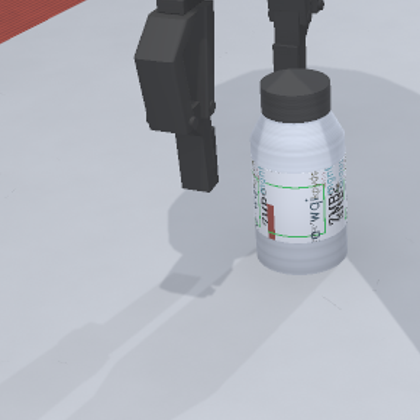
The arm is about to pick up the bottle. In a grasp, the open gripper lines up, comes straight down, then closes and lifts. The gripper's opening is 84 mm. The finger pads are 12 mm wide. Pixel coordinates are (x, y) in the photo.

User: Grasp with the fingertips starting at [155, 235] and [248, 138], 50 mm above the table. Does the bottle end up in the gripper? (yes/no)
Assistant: no
